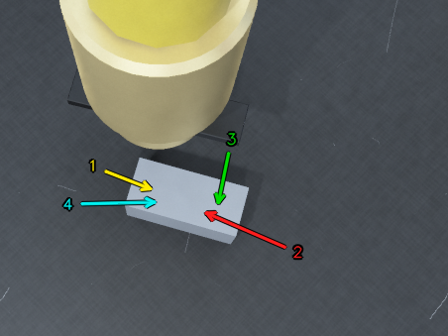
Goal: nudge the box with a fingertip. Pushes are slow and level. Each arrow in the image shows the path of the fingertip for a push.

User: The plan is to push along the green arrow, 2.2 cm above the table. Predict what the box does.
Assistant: It slides, and turns clockwise by about 20° (seen from above).
